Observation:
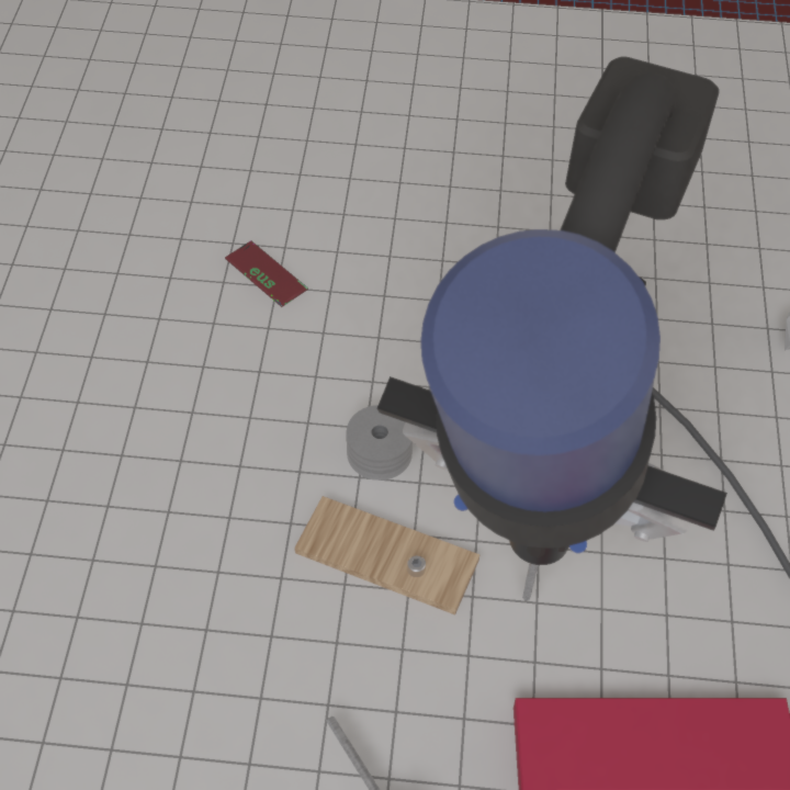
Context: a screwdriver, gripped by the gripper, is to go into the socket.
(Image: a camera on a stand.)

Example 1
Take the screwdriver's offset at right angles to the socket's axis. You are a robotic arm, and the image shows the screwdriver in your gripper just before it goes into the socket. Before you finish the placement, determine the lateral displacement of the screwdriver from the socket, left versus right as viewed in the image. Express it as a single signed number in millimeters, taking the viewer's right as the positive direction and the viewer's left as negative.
+42.0 mm
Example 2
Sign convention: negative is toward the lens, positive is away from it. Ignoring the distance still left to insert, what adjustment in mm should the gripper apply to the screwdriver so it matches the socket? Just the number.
8.4
